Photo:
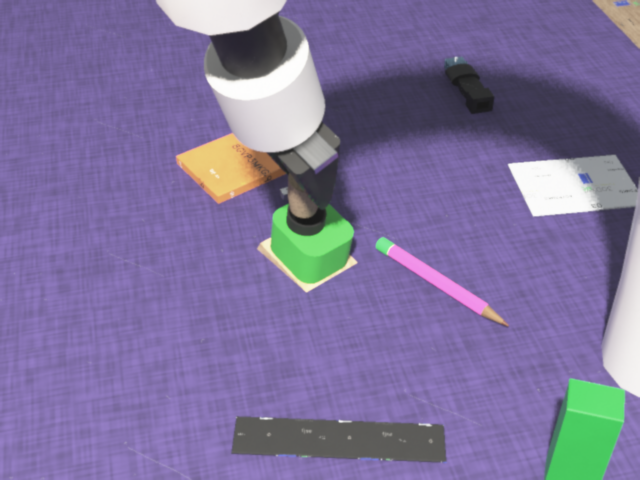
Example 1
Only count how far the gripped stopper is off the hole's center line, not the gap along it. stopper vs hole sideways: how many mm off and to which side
3.1 mm, left
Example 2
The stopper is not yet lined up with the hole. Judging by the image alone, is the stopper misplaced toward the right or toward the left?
Toward the left
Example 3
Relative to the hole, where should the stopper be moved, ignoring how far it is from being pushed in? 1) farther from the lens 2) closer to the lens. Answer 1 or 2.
1
